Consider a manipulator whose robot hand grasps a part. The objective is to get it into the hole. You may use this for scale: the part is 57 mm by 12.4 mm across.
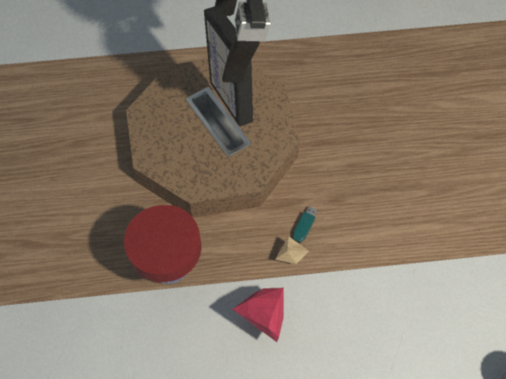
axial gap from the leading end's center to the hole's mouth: 30.4 mm
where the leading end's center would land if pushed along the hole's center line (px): (232, 122)
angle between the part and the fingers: 16.3°
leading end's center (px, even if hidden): (231, 101)
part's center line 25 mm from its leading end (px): (229, 77)
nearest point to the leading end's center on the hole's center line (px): (216, 99)
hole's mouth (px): (217, 120)

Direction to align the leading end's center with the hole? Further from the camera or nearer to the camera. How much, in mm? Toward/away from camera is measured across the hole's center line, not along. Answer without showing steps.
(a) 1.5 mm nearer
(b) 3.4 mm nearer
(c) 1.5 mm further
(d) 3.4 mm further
d

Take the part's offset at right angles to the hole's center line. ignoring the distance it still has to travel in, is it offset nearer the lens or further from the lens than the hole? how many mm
nearer the lens, 3.4 mm

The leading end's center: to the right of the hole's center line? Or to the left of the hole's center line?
right

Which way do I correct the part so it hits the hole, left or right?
left

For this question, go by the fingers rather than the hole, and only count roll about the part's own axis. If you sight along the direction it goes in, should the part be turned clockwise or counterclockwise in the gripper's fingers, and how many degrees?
Clockwise, 19.0 degrees

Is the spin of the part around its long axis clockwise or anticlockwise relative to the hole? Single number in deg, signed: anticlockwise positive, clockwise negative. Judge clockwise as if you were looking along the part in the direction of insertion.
-7.1

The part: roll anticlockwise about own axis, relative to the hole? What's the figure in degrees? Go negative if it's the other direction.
-7.1

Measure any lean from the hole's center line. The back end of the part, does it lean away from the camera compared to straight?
Yes

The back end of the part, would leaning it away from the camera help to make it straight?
No
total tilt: 12.4°
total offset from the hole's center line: 12.1 mm
